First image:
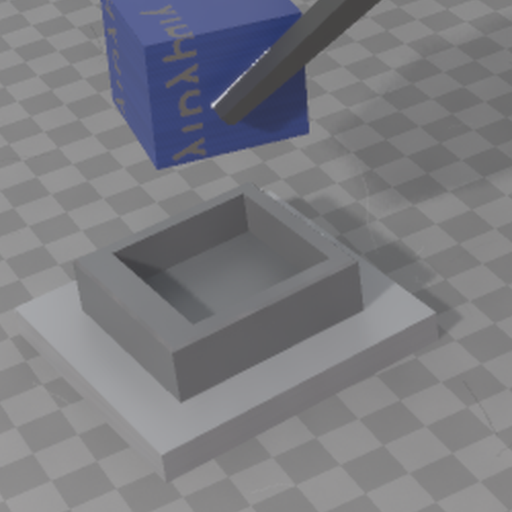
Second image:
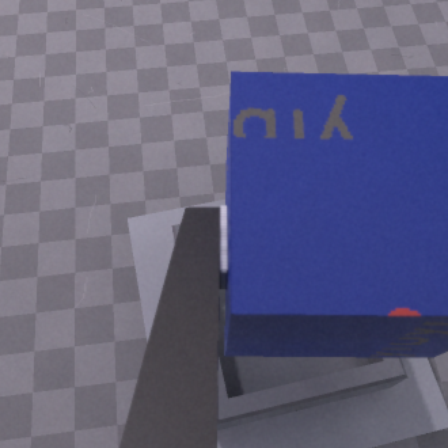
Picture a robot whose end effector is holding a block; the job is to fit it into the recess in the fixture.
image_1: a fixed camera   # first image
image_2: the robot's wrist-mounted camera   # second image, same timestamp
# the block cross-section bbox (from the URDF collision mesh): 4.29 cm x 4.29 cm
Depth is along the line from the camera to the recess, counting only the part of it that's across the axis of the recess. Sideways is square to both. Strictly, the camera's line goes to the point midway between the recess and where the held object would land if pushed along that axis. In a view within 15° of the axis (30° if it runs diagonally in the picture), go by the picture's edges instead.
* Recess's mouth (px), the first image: (219, 255)
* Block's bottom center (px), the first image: (208, 116)
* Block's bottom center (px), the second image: (322, 258)
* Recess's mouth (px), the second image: (285, 302)
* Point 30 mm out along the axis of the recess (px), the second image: (298, 265)
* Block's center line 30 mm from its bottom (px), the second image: (355, 199)
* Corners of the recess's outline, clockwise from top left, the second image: (195, 249), (333, 221), (383, 361), (228, 398)
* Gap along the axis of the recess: 43.5 mm
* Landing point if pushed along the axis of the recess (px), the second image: (296, 315)
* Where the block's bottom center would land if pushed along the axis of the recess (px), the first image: (228, 246)
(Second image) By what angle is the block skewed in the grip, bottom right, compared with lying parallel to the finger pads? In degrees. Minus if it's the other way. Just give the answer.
-1
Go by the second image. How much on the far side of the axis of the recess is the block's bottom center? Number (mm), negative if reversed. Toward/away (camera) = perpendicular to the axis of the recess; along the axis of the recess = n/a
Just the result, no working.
-2.1
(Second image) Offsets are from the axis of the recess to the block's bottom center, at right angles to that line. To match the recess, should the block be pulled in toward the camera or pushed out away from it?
Pushed out
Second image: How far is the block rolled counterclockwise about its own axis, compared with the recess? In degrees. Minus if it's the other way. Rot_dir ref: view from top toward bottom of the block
-13
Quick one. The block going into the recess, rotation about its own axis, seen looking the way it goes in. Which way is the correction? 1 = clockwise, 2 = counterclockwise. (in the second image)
2
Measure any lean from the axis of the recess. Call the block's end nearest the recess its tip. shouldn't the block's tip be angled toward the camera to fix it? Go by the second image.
yes
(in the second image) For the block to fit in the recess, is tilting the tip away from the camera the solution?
No
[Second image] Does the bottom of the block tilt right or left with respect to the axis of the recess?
Left
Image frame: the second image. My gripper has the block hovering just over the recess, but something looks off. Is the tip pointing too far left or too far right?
Too far left.
